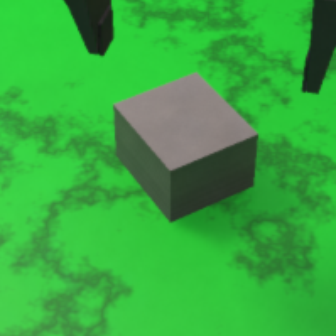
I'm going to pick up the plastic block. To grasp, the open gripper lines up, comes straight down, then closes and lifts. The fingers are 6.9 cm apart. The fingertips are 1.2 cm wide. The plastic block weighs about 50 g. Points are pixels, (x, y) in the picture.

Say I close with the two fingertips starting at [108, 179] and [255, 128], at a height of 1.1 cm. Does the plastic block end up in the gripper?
Yes
